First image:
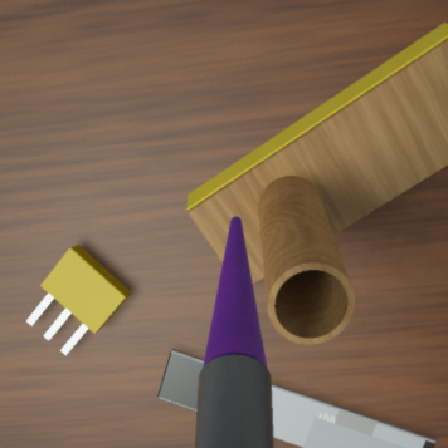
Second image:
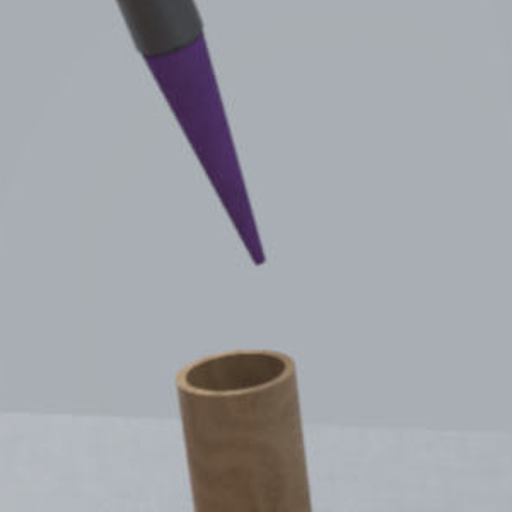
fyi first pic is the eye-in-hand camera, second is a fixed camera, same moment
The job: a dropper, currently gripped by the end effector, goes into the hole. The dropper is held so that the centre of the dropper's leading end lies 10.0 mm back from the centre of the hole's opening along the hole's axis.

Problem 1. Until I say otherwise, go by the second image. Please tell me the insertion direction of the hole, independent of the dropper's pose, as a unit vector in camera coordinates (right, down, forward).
[0.10, 0.94, 0.33]
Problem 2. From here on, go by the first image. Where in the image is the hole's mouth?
[311, 304]
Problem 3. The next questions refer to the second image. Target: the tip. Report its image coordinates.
[260, 261]
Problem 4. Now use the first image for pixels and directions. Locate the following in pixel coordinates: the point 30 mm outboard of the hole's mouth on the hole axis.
[324, 363]
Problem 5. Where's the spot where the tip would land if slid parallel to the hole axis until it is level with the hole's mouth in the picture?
[235, 207]
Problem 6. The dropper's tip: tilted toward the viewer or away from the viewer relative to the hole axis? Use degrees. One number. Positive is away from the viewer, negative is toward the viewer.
-16
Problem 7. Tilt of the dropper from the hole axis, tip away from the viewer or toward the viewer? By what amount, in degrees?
Toward, 16 deg
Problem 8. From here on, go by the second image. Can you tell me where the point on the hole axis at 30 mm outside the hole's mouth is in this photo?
[213, 204]
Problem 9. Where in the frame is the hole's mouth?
[235, 371]
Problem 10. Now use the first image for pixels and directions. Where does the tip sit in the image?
[236, 221]
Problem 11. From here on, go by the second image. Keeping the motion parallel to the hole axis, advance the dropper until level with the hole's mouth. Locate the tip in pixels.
[266, 312]
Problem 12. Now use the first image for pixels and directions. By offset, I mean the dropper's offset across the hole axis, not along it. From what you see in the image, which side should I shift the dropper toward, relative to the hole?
The right
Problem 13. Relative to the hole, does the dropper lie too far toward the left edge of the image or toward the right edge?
It lies too far toward the left edge.
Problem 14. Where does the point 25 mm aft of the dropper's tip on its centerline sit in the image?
[235, 298]
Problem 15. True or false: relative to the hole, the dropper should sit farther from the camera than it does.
True
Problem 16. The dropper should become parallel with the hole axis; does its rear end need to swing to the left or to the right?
Right
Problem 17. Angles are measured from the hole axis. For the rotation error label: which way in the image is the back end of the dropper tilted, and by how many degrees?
Left, 3°
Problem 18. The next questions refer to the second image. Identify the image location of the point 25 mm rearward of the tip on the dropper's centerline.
[213, 145]
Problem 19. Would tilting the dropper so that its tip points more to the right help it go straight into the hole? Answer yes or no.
no
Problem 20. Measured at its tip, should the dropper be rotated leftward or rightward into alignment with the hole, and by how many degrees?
Leftward, 13°
